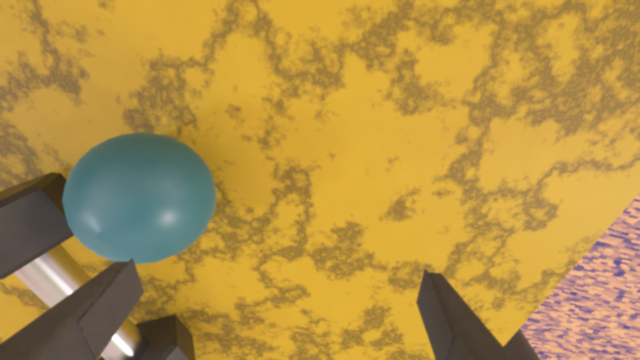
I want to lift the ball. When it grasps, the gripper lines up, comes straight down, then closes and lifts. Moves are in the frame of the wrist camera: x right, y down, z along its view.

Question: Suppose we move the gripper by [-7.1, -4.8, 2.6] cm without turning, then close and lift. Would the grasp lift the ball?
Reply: No.
